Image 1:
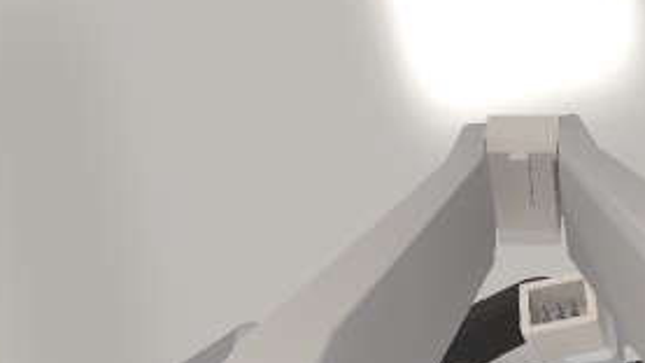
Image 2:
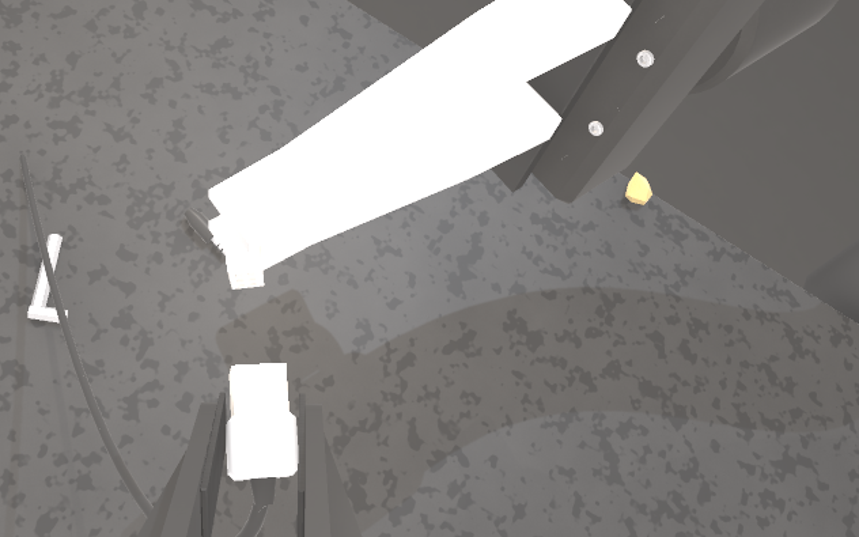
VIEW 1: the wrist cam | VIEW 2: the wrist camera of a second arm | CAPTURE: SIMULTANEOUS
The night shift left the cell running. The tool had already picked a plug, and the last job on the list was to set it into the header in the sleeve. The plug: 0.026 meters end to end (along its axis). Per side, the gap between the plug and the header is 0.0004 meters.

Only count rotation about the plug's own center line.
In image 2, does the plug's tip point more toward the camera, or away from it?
Toward
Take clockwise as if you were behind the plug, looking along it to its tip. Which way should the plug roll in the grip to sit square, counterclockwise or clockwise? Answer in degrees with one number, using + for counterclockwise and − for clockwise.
8
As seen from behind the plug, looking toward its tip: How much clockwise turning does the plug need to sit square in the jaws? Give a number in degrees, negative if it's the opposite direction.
-8
